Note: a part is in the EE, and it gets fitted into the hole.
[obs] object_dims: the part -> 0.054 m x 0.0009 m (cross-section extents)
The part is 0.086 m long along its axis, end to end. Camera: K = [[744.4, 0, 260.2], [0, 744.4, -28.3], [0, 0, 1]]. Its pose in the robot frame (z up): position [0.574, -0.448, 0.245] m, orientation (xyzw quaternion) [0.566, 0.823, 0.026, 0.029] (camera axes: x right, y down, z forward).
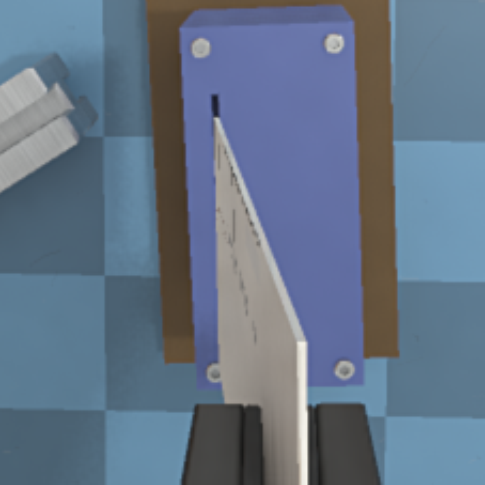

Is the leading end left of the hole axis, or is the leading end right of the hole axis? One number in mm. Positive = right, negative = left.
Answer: 2.1
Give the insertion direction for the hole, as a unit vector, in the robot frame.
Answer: [0.00, 0.00, -1.00]
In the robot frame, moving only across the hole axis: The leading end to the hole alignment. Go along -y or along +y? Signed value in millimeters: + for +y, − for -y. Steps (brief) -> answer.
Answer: Move right ≈ -2.1 mm, along [-0.18, 0.98, 0.00]
Move farther from the camera ≈ 7.3 mm, along [0.98, 0.18, 0.00]
y: -2.1 × 0.98 + 7.3 × 0.18 = -0.7 mm
Answer: -0.7
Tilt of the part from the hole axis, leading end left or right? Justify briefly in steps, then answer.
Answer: Leading end at (218, 243)
50 mm back along its center line: (252, 386)
If it were straight, that would be at (192, 395)
The difference has a component of 57.3 px right
At about 6.91 px/mm, that's 57.3 / 6.91 = 8.3 mm
Its rear end leans asin(8.3 / 50) = 10° that way, so its leading end points left
Answer: left
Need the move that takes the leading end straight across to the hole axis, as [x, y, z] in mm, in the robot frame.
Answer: [7.5, -0.7, 0.0]
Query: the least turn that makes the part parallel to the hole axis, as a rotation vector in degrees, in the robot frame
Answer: [9, 4, 0]
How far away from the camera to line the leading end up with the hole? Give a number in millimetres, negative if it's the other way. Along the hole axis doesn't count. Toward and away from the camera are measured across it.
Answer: 7.3
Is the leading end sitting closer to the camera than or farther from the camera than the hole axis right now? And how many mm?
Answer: 7.3 mm closer
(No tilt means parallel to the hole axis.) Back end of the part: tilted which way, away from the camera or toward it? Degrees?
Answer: Toward the camera, 3°
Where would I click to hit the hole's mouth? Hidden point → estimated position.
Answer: (218, 194)
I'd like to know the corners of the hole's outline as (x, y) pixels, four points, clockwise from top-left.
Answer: (211, 97), (217, 97), (225, 288), (219, 289)
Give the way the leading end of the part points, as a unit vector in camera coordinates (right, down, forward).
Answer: [-0.15, -0.06, 0.99]
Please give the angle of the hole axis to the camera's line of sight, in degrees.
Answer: 21
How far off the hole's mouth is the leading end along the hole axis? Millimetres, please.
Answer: 45.3 mm
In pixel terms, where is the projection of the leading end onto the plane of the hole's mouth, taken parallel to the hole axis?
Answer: (230, 170)
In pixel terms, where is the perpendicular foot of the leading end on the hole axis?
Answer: (202, 273)
